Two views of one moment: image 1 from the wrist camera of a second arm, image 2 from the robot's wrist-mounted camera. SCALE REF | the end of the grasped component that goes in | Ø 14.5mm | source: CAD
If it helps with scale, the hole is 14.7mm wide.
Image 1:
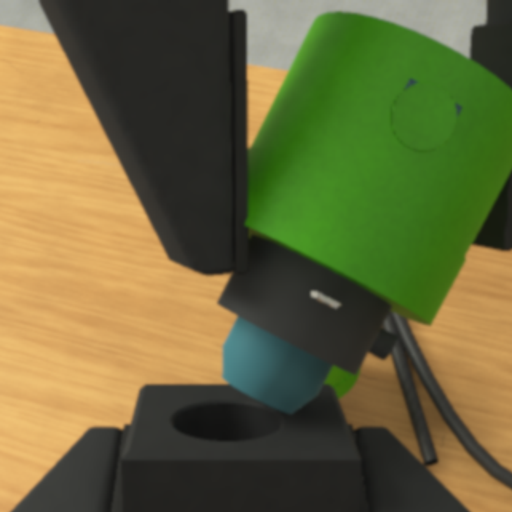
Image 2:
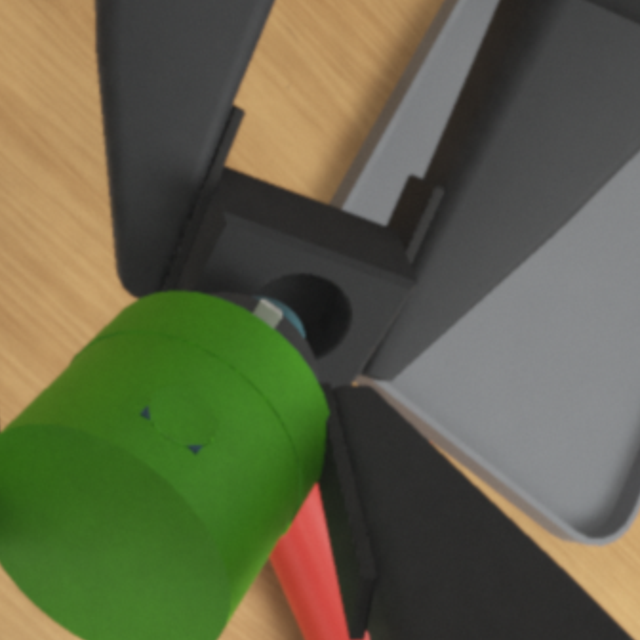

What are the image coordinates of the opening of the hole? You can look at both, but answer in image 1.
[227, 419]
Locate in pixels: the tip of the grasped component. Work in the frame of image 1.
[257, 395]
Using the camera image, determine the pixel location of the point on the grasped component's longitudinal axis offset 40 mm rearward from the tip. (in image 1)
[397, 124]
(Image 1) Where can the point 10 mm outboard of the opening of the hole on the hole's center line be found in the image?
[227, 348]
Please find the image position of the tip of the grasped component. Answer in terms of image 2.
[268, 331]
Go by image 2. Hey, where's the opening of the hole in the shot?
[296, 320]
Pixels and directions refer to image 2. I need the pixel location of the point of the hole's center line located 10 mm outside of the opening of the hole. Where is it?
[306, 362]
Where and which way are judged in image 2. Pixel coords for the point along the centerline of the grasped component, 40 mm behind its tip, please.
[124, 511]
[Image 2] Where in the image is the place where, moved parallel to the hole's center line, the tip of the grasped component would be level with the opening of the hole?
[265, 319]
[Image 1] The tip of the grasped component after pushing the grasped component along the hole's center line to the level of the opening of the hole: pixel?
[256, 415]
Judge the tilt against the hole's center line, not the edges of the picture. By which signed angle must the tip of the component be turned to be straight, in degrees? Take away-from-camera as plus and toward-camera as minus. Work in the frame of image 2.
-8°
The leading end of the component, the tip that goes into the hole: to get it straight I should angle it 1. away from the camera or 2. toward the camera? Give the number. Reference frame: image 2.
2
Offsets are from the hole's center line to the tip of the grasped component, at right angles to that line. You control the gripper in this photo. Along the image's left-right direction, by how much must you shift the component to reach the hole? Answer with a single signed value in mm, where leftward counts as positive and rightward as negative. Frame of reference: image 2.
-4.2 mm
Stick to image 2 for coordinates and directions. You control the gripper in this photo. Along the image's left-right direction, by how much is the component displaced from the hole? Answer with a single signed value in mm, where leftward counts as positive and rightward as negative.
+4.2 mm
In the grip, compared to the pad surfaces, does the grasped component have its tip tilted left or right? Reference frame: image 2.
Right
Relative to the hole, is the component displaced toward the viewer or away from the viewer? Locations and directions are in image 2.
Toward the viewer
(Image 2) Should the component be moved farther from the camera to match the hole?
Yes
